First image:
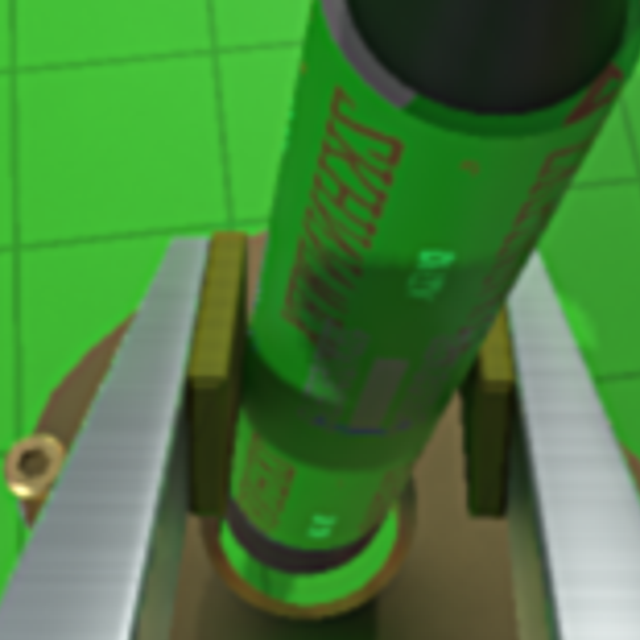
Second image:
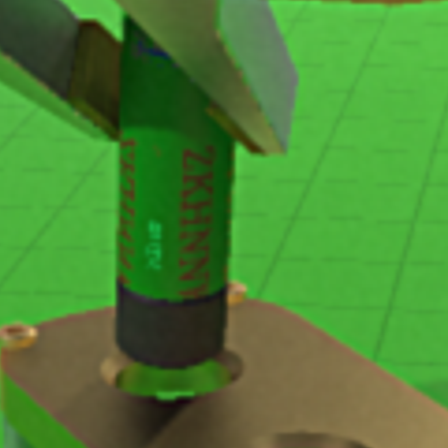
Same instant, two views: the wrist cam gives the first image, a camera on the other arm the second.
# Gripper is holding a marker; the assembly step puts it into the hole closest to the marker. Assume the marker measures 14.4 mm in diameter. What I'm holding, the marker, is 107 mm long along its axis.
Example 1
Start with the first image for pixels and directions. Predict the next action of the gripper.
Swing the marker's tail end 6 degrees left and 7 degrees to the far side, pivoting on its lower end. Then push it straight in.
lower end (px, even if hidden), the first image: (303, 490)
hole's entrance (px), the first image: (308, 507)
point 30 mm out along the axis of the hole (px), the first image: (304, 357)
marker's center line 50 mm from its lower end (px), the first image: (379, 280)
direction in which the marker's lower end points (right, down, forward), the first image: [-0.16, 0.49, 0.86]
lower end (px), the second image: (170, 344)
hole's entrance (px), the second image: (172, 367)
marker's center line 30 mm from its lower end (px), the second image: (177, 133)
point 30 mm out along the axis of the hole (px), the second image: (165, 145)
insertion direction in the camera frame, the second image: [0.01, 0.93, 0.38]
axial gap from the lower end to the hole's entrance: 3 mm
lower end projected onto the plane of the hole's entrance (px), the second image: (170, 366)
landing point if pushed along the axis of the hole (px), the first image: (304, 503)
